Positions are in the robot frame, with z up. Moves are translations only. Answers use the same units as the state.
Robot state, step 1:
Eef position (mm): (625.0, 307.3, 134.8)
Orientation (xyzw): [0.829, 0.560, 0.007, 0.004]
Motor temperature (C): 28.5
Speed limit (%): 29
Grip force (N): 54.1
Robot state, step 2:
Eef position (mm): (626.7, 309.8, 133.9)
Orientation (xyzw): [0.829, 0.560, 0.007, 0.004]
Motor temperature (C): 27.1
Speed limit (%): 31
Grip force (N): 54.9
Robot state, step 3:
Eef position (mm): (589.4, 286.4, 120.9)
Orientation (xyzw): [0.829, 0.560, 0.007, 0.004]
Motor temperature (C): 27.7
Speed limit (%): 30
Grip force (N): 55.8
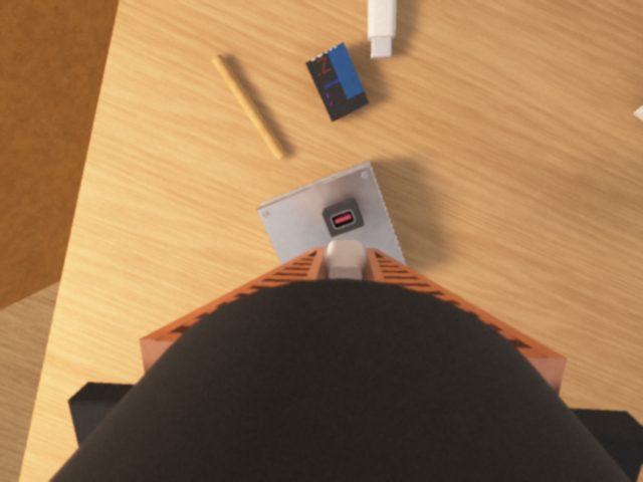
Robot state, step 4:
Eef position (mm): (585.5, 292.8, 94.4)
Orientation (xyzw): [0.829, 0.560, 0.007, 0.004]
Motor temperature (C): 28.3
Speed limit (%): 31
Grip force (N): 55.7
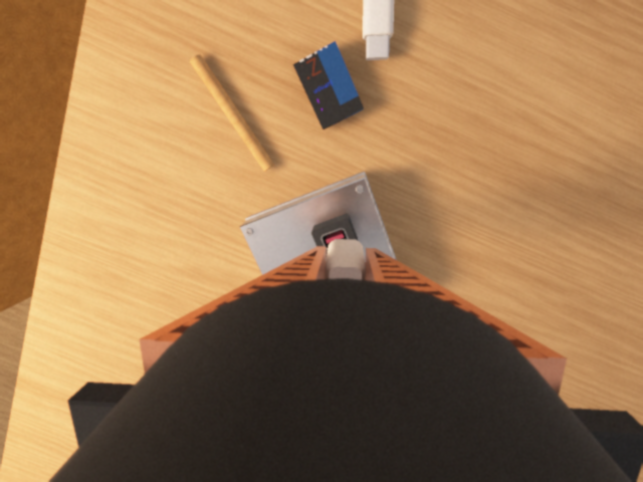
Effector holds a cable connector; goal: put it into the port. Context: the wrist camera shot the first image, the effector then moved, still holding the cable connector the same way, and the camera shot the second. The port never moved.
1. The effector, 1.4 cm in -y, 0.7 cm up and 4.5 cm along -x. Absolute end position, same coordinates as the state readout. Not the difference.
(540.5, 278.8, 101.4)
